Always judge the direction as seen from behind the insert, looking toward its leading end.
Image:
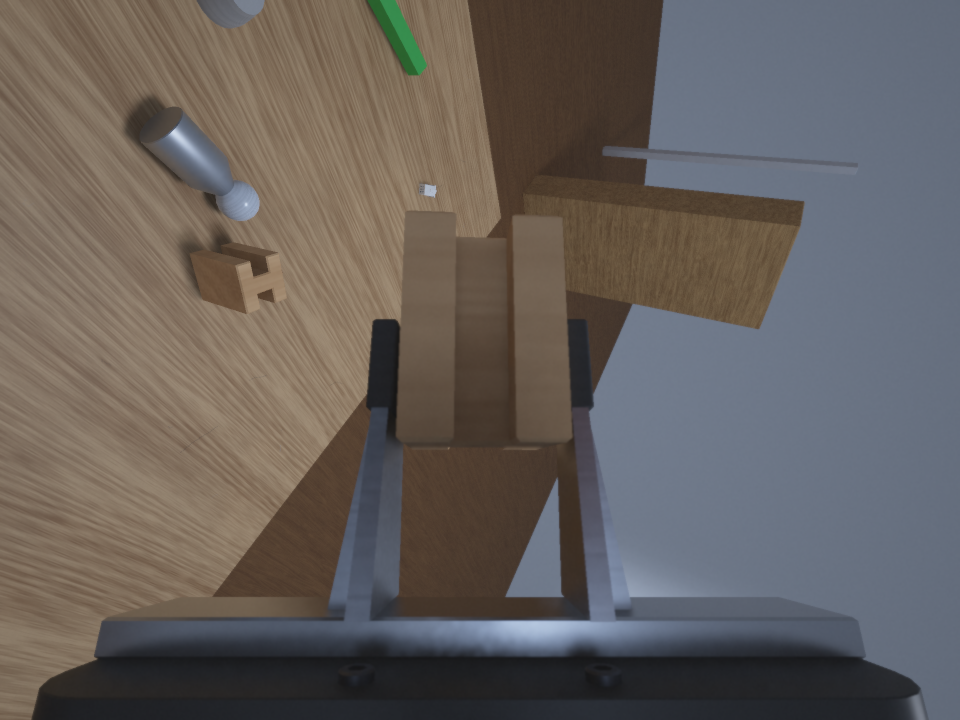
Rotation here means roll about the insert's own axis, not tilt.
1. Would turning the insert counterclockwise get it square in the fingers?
Yes

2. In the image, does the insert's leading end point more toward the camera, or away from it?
Away
